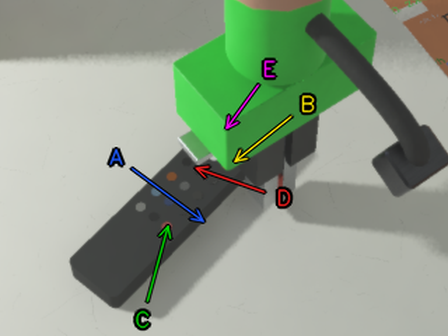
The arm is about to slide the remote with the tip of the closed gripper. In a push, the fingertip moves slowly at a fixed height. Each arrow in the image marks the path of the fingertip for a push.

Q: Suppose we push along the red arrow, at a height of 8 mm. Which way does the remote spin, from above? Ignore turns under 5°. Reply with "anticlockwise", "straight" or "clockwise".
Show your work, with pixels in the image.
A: The push goes from [264, 192] to [196, 168].
In the image, it goes mostly left.
The center of mass is at [173, 203].
The push's line passes above the center of mass.
Pushing left, above the center of mass, turns it counterclockwise.
Answer: anticlockwise
